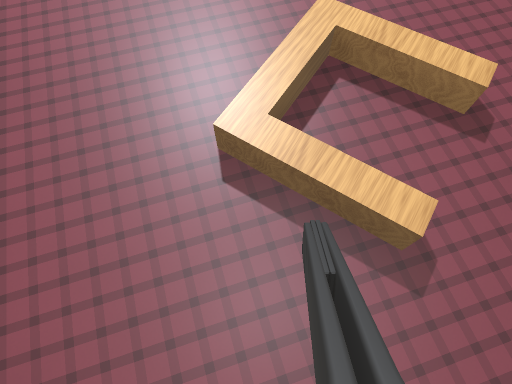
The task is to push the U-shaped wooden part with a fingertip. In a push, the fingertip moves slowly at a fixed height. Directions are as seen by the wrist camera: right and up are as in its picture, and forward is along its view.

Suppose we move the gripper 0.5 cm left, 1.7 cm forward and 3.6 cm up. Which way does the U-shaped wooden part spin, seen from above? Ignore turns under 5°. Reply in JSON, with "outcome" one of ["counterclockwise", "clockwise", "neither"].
{"outcome": "clockwise"}

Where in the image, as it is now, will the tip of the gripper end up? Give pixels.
(296, 147)

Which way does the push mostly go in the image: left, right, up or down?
up
